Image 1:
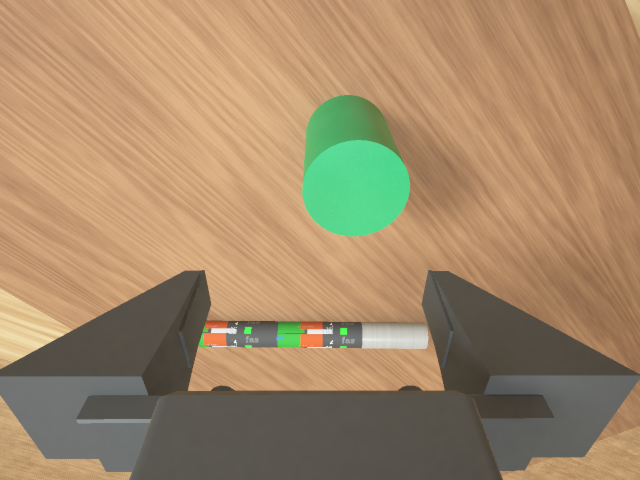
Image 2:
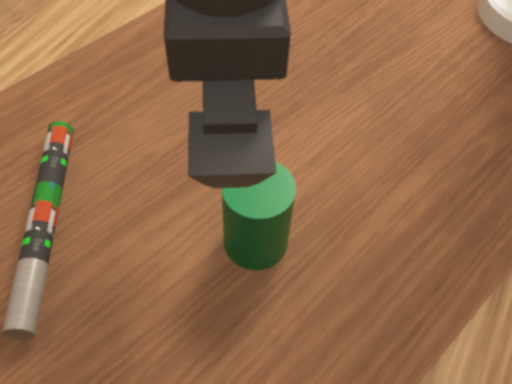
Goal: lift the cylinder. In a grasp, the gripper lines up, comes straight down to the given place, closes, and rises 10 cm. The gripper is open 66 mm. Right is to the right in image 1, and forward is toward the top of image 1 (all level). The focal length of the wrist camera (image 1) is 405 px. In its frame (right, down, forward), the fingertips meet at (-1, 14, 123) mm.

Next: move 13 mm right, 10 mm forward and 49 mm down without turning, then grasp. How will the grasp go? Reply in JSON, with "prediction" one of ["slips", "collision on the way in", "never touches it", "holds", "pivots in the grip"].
{"prediction": "holds"}

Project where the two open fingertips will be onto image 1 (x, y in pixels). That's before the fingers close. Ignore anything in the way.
(266, 186) and (434, 186)
